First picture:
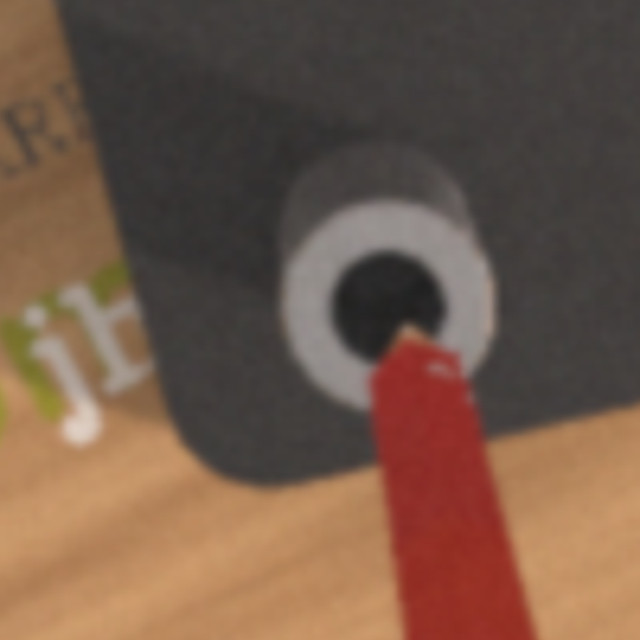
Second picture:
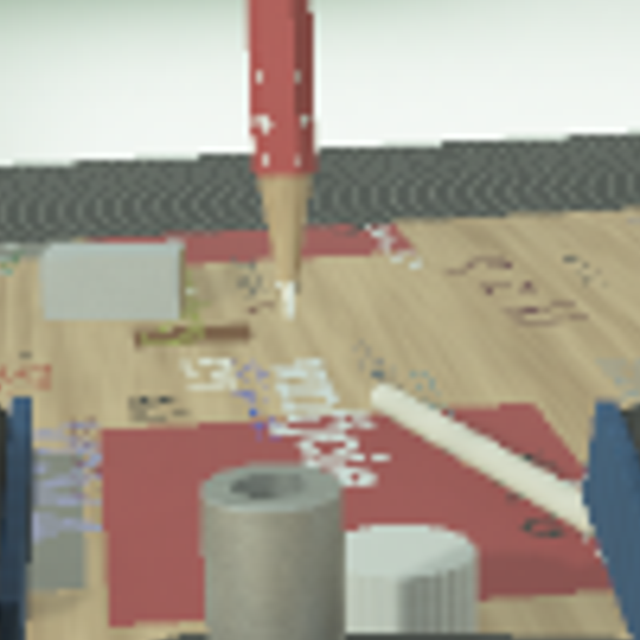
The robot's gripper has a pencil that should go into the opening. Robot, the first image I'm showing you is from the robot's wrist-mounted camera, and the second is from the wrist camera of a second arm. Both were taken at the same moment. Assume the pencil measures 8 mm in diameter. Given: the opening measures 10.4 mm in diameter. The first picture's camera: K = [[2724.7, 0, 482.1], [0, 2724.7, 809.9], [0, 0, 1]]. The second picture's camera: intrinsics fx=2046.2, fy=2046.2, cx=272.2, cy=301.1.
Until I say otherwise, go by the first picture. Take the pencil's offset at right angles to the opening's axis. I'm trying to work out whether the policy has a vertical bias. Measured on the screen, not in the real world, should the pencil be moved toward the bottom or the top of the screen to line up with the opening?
Bottom

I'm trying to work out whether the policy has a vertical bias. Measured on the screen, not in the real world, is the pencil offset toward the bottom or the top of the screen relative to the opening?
Top
